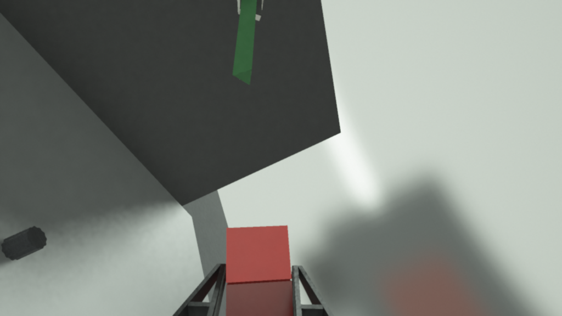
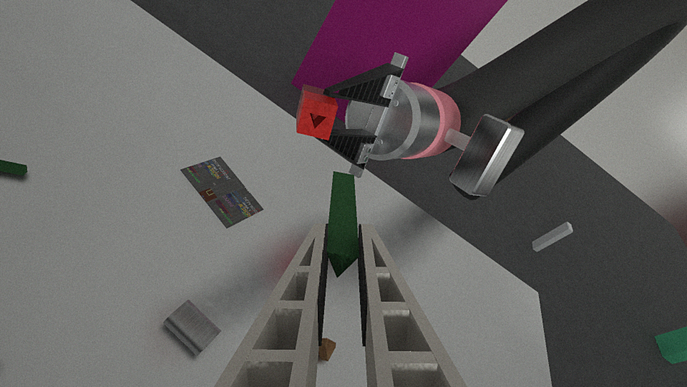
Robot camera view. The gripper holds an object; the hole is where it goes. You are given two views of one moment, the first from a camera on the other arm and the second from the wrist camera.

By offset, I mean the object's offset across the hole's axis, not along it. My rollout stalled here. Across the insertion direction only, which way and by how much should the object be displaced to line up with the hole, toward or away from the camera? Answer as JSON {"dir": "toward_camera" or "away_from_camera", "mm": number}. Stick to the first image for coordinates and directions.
{"dir": "away_from_camera", "mm": 8.7}
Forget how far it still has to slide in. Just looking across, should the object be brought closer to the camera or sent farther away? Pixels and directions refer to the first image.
farther away
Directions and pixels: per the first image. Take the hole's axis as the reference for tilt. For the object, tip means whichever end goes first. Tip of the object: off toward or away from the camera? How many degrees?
Toward, 9°
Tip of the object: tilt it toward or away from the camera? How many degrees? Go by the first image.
Away, 9°
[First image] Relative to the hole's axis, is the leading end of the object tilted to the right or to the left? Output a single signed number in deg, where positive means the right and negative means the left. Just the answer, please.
-4
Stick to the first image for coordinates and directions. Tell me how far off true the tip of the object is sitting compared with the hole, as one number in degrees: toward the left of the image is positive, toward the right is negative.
4°
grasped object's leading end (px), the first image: [244, 76]
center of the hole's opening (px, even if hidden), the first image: [256, 232]
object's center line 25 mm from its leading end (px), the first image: [247, 41]
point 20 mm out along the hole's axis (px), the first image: [254, 183]
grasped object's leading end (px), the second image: [342, 178]
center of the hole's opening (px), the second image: [317, 119]
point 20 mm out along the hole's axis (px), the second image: [319, 131]
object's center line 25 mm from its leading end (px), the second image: [342, 200]
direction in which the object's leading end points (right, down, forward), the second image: [0.01, -0.38, 0.92]
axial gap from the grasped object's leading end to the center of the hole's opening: 68.0 mm
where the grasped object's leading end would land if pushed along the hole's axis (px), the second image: [329, 128]
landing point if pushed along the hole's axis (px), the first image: [248, 227]
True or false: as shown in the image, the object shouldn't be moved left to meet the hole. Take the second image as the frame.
False
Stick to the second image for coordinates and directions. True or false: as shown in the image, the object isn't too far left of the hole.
True
